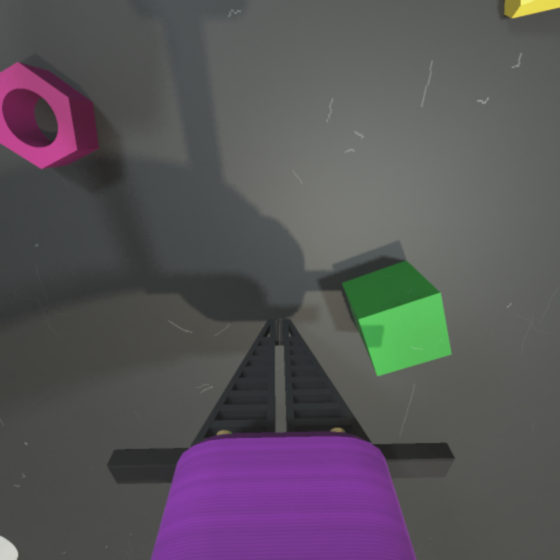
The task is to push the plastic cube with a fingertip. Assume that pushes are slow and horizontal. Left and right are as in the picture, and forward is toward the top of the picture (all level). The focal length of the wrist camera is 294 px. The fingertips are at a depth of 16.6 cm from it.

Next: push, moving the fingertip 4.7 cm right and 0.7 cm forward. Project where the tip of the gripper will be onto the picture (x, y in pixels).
(364, 311)

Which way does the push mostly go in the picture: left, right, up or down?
right

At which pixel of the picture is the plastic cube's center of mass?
(392, 316)

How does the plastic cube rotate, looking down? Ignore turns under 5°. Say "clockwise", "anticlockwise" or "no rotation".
no rotation

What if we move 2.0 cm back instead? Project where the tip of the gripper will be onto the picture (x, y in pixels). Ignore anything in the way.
(278, 349)

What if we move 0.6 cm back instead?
(279, 330)
